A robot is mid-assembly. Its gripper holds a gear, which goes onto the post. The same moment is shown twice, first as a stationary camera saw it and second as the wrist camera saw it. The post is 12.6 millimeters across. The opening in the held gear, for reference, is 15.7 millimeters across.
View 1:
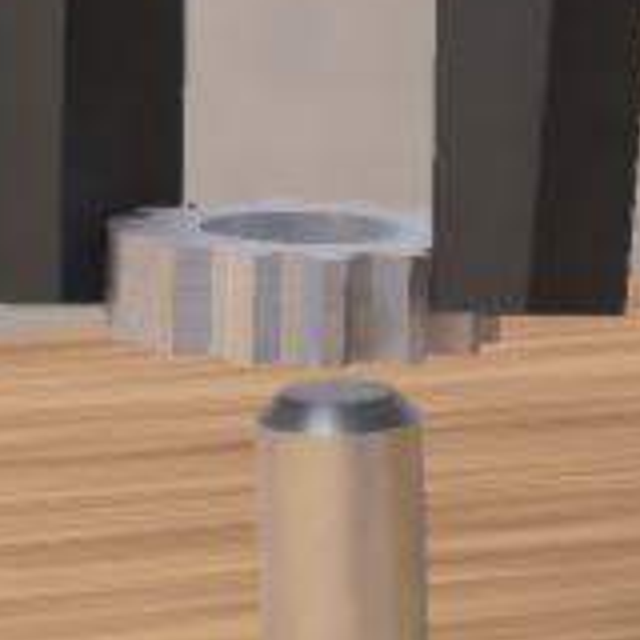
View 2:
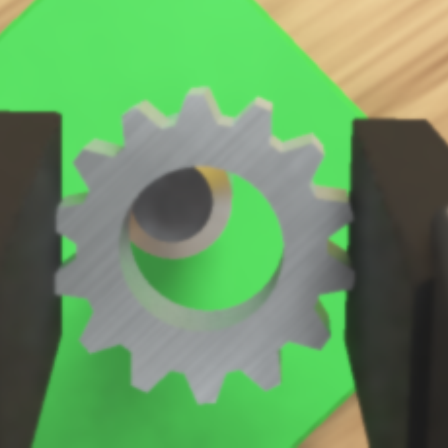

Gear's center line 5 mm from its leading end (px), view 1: (303, 267)
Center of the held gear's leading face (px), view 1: (301, 333)
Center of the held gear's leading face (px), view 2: (206, 232)
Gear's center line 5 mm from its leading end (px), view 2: (202, 242)
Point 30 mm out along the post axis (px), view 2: (154, 248)

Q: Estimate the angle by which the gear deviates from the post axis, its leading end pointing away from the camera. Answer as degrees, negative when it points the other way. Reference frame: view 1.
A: -1.2

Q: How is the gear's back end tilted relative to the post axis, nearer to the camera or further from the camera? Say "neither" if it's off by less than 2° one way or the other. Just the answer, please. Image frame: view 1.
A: neither

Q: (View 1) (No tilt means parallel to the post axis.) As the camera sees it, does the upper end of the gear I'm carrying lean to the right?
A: Yes

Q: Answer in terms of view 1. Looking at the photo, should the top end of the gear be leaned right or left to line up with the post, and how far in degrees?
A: Left, 3.2°
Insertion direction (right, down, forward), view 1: [0.04, 0.98, 0.17]
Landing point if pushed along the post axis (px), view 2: (207, 227)
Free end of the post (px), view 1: (337, 390)
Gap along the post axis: 3.7 mm

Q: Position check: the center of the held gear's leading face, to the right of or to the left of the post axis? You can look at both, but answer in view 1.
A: Left

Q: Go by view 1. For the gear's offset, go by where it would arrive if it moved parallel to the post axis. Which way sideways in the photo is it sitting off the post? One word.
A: left

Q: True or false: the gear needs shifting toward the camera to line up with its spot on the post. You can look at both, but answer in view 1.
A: True

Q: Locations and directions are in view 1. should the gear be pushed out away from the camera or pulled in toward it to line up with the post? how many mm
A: pulled in toward the camera, 3.8 mm
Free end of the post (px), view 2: (171, 201)
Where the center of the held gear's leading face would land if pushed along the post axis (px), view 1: (303, 380)
